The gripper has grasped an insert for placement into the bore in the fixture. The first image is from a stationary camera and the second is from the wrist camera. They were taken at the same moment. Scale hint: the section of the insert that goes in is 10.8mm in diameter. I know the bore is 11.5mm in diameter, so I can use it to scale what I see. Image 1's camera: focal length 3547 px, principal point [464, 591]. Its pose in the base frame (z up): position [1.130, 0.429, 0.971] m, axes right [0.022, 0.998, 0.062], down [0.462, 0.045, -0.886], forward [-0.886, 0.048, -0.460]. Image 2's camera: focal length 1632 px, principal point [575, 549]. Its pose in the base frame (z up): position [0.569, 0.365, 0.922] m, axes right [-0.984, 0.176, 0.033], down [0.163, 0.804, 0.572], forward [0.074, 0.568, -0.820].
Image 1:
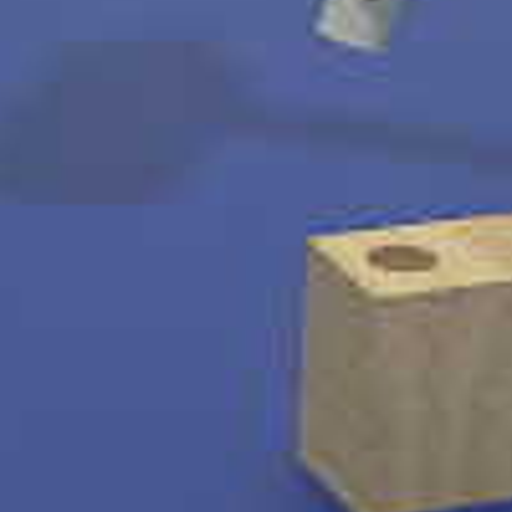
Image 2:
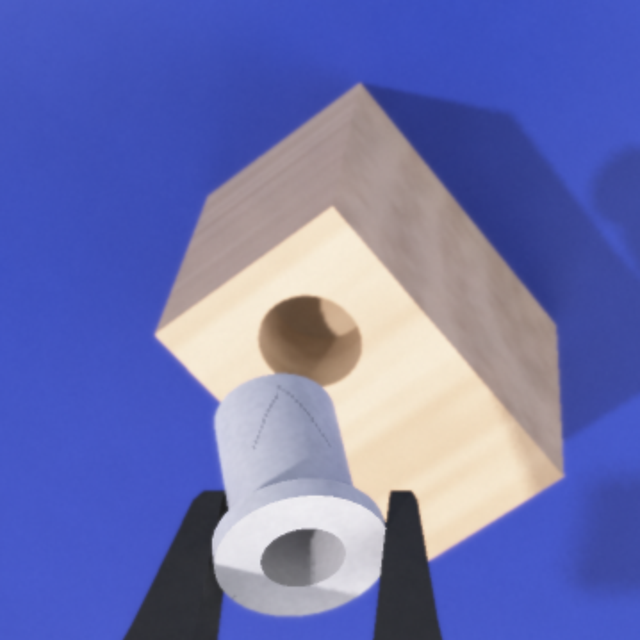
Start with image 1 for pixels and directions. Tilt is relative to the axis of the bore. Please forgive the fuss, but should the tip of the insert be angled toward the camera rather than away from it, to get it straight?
No
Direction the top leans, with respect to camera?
Away from the camera.
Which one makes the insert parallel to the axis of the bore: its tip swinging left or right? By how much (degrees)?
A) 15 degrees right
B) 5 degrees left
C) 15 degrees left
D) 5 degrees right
A
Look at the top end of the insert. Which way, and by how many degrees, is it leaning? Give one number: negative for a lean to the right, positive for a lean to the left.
-15°
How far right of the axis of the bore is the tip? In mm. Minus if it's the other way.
-9.9
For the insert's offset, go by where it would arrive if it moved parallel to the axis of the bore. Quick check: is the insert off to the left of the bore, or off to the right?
It's off to the left.
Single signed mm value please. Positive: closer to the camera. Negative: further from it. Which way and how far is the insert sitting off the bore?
-2.9
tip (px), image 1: [350, 40]
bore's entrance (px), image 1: [402, 258]
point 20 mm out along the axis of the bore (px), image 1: [409, 139]
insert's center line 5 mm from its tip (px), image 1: [359, 9]
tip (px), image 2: [275, 419]
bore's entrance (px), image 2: [310, 342]
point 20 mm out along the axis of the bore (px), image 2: [290, 434]
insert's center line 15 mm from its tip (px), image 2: [299, 539]
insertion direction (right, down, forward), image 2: [-0.03, -0.57, 0.82]
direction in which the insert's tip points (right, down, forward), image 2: [-0.25, -0.72, 0.64]
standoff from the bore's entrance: 34.5 mm
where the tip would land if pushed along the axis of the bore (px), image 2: [313, 256]
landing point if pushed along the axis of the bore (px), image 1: [339, 248]
